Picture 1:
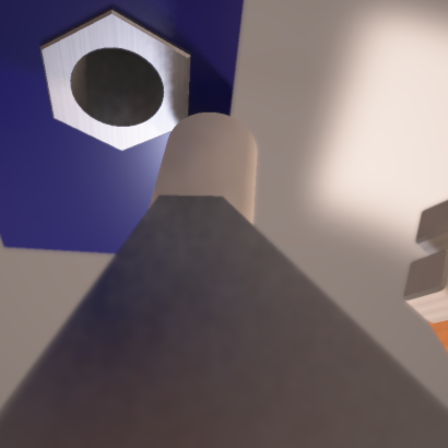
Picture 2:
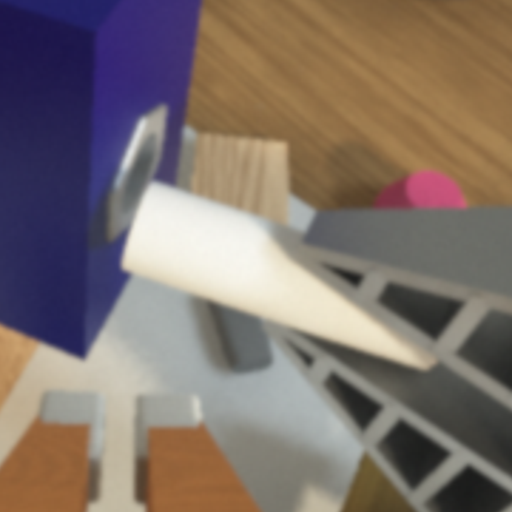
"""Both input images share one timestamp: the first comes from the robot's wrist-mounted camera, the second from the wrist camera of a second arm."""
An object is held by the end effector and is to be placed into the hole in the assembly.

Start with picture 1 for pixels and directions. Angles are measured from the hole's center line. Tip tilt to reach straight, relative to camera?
4° toward the camera.

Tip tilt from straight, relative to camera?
4° away from the camera.

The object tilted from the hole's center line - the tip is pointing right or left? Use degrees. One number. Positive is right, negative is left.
5

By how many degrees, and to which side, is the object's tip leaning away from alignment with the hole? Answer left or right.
5 degrees, right

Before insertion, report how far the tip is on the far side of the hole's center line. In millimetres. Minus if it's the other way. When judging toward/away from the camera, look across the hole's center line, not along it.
5

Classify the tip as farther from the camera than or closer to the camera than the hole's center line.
Farther
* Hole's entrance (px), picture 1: (117, 89)
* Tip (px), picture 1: (211, 151)
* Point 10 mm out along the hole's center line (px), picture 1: (107, 127)
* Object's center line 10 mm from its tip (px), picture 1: (205, 190)
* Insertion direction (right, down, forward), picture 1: [0.05, -0.72, 0.70]
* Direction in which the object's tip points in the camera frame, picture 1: [0.13, -0.66, 0.74]
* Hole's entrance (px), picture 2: (139, 173)
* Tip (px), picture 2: (138, 225)
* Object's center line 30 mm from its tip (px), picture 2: (315, 285)
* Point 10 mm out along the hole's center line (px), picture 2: (191, 192)
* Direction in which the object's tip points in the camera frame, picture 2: [-0.94, -0.32, 0.12]
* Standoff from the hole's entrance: 6 mm
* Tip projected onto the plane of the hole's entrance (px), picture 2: (103, 211)
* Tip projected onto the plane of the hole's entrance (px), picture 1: (212, 127)

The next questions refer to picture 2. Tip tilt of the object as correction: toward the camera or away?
As correction, the tip should be tilted 6° away from the camera.

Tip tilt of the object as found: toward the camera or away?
As found, the tip is tilted 6° toward the camera.
